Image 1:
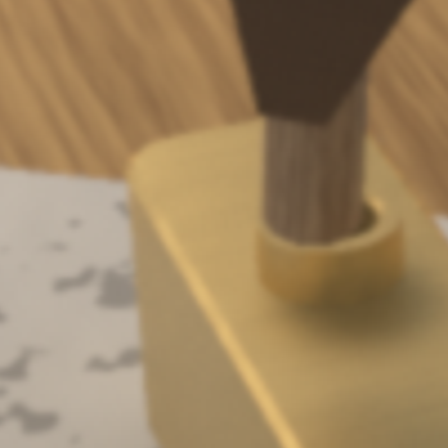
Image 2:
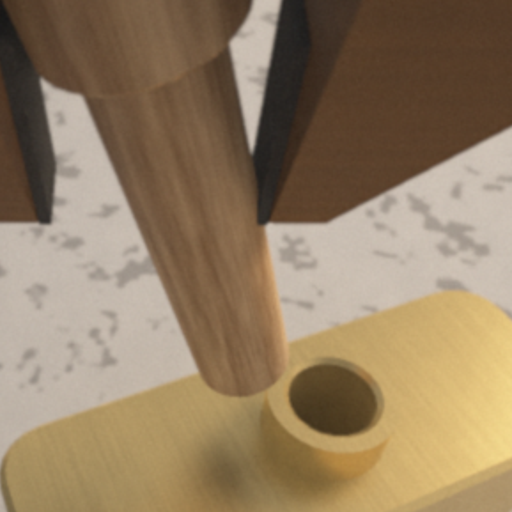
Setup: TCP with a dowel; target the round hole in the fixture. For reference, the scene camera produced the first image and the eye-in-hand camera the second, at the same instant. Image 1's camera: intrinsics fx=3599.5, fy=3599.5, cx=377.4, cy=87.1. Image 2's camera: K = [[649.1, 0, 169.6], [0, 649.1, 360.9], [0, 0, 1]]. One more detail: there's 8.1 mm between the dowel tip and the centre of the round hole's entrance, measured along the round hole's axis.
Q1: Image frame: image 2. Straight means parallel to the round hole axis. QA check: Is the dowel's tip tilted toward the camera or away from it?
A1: The tip is tilted 11° away from the camera.
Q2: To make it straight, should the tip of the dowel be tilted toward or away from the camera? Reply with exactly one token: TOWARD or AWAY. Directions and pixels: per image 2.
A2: TOWARD
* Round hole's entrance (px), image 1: [328, 214]
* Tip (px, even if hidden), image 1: [312, 216]
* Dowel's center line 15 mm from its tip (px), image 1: [314, 137]
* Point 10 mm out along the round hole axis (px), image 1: [324, 151]
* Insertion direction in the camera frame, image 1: [0.04, 0.89, 0.46]
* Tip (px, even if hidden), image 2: [243, 360]
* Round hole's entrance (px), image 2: [333, 395]
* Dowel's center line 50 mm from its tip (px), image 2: [150, 54]
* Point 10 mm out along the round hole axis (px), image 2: [348, 355]
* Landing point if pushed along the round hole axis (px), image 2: [238, 392]
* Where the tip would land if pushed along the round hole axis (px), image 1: [315, 268]
